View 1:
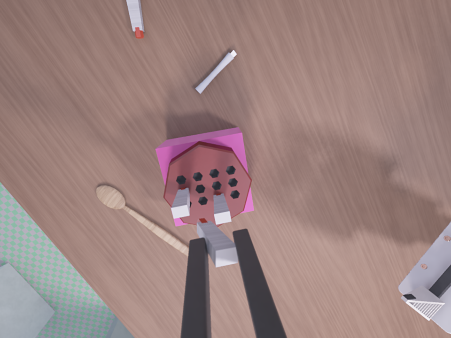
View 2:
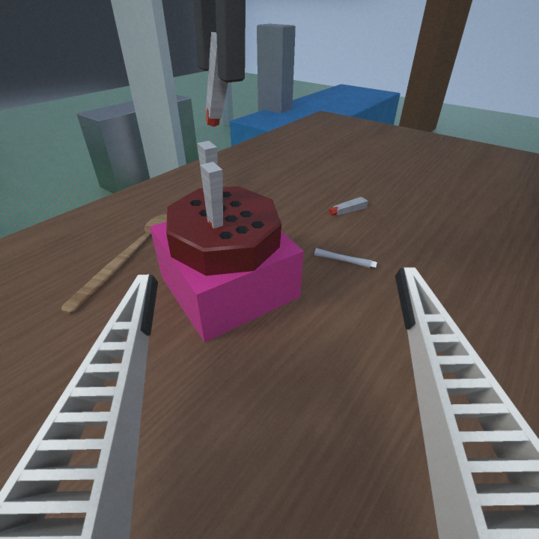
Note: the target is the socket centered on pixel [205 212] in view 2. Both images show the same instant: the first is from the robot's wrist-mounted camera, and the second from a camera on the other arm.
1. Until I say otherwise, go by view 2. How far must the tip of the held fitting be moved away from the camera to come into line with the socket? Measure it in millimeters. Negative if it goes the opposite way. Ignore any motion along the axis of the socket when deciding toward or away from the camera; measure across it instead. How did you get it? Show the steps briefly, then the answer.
View 2: tip at (212, 122), socket at (205, 212)
View 1: tip at (201, 223), socket at (203, 200)
Let g be the gap along the axis, d the offset away from view 2's camera, and s the offset to the right in view 2
s ≈ 9.8 mm
In view 2 it looks 57.4 mm out along the axis: 0.84 g + 0.54 d - 0.01 s = 57.4
In view 1 it looks -1.6 mm across the axis (right is positive): -0.97 d + 0.24 s = -1.6
Solving: g = 65.8 mm, d = 4.1 mm
Answer: -4.1
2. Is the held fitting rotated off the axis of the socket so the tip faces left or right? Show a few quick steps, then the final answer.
Tip at (212, 122)
20 mm back along its center line: (216, 93)
If it were straight, that would be at (210, 89)
The difference has a component of 5.4 px right
At about 1.66 px/mm, that's 5.4 / 1.66 = 3.3 mm
Its tail end leans asin(3.3 / 20) = 9° that way, so its tip points left
Answer: left
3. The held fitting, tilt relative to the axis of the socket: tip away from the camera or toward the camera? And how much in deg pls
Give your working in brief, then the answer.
Tip at (212, 122)
20 mm back along its center line: (216, 93)
If it were straight, that would be at (210, 89)
The difference has a component of 2.4 px toward the camera
At about 0.49 px/mm, that's 2.4 / 0.49 = 4.9 mm
Its tail end leans asin(4.9 / 20) = 14° that way, so its tip points away from the camera
Answer: away, 14°
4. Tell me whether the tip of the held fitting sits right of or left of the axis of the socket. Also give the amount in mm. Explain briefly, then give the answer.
Tip at (212, 122), socket at (205, 212)
Gap along the axis ≈ 65.9 mm
Pushed straight in, it lands at (218, 209)
Its miss has a component of 12.9 px right
Scale that way ≈ 1.32 px/mm
Offset = 12.9 / 1.32 = 9.8 mm
Answer: right, 9.8 mm
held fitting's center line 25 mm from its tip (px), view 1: (212, 237)
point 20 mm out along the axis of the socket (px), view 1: (203, 209)
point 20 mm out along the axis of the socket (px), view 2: (203, 189)
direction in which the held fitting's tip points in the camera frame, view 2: [-0.24, 0.57, 0.79]
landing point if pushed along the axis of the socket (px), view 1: (201, 191)
